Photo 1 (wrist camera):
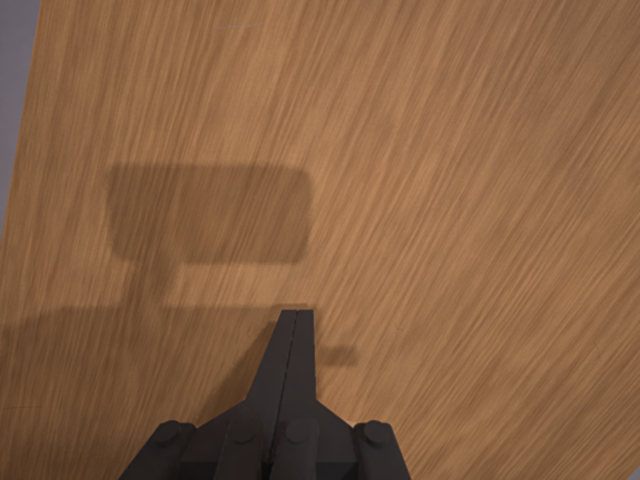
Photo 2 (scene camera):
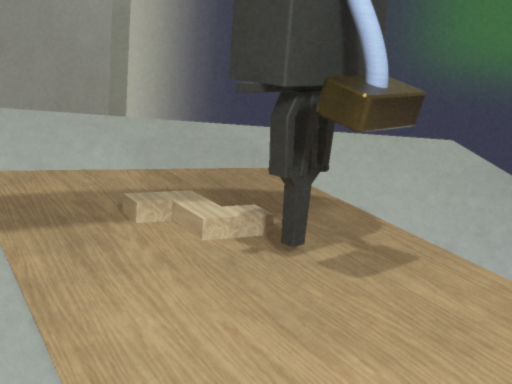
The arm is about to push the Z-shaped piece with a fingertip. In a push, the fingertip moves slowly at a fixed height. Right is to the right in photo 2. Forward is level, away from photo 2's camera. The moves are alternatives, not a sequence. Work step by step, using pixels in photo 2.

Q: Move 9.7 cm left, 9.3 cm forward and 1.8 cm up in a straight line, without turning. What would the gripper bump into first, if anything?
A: Path of the gripper's tip: (292, 243) to (169, 180)
Height above the table: 0.8 cm to 2.6 cm
After 4.2 cm, a finger hits the Z-shaped piece at (251, 215).
Answer: The Z-shaped piece

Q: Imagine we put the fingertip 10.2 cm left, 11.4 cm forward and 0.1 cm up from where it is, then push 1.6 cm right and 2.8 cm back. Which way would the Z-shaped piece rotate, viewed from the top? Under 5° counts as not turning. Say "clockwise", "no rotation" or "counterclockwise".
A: Center of mass: (196, 213)
Path: (165, 194) to (180, 204)
The line of the push goes through the center of mass.
That leaves almost no lever to turn it.
Answer: no rotation
